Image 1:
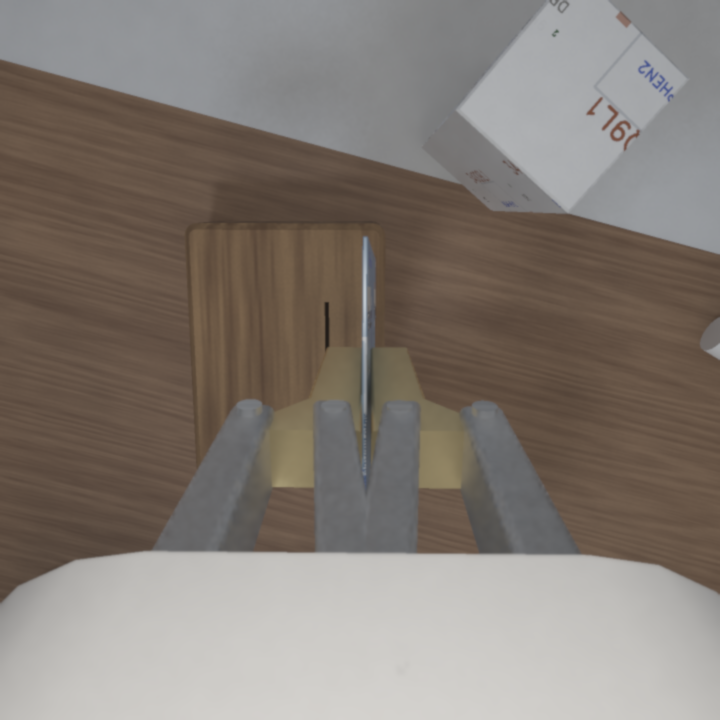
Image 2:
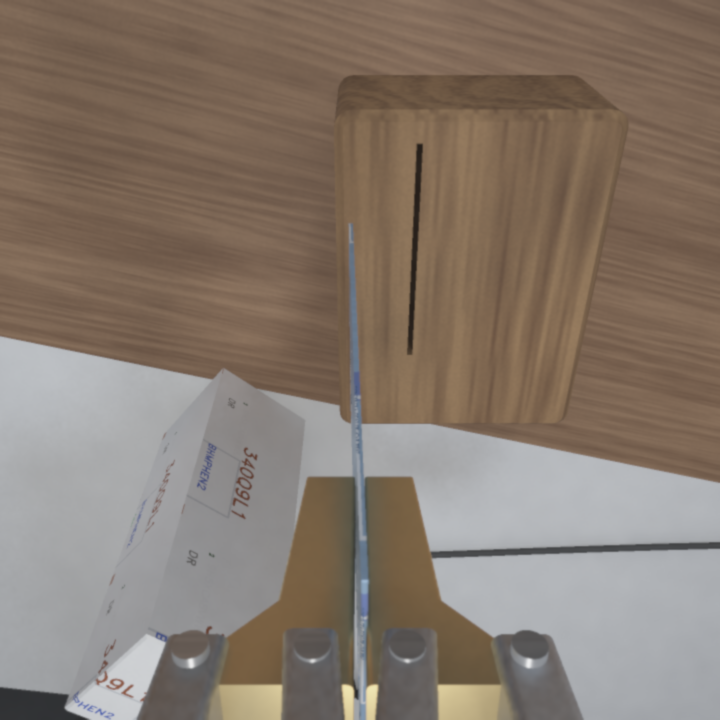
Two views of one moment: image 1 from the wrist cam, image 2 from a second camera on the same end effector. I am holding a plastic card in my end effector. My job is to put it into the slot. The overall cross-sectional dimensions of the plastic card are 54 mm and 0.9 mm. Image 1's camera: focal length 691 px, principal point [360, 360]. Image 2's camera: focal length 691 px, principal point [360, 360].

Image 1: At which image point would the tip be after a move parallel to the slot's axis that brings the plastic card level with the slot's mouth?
[373, 343]

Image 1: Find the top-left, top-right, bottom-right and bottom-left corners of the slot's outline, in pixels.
[324, 304], [329, 304], [330, 461], [325, 461]

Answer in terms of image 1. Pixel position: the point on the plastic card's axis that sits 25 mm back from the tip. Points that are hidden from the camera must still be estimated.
[371, 353]

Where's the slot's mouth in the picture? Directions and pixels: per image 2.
[414, 259]

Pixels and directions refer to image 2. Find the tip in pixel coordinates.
[351, 321]

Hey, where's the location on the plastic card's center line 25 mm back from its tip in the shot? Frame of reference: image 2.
[353, 393]

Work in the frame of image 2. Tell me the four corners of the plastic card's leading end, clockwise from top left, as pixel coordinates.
[348, 228], [352, 228], [353, 397], [350, 397]

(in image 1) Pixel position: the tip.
[373, 346]

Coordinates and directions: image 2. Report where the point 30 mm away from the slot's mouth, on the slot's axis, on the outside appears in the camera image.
[424, 324]

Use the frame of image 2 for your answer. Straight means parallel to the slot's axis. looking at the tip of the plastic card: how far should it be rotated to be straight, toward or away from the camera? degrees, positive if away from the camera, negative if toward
+7°

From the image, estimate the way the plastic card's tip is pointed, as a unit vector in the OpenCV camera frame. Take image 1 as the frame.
[0.04, -0.09, 0.99]

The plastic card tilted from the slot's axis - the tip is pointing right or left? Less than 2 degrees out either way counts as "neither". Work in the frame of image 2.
neither

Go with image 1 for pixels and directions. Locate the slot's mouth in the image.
[327, 385]

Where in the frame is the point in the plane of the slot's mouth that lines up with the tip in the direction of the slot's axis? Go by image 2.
[351, 310]

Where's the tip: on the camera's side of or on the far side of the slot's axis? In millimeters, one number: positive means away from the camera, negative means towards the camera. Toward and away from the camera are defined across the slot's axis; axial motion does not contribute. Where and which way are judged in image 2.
13

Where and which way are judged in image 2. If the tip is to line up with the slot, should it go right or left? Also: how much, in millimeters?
16 mm right

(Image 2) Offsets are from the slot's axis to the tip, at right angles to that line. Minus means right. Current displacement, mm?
16 mm

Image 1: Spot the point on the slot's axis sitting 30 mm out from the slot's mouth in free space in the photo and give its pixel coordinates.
[321, 411]

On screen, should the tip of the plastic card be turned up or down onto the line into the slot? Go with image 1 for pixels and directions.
up

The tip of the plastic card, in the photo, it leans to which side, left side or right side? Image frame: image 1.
right

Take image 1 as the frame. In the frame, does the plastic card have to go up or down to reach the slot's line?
It has to go down in the frame.

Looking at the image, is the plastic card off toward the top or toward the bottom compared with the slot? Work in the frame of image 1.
It's off toward the top of the image.
